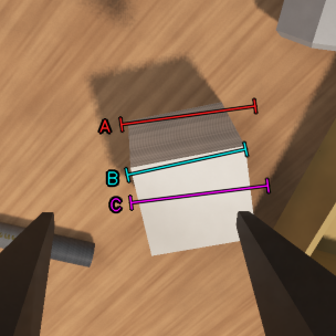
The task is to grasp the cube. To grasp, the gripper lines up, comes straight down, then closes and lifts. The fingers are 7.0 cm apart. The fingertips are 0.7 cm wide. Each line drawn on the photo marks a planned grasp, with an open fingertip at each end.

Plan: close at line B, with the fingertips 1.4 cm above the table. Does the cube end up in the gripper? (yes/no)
yes
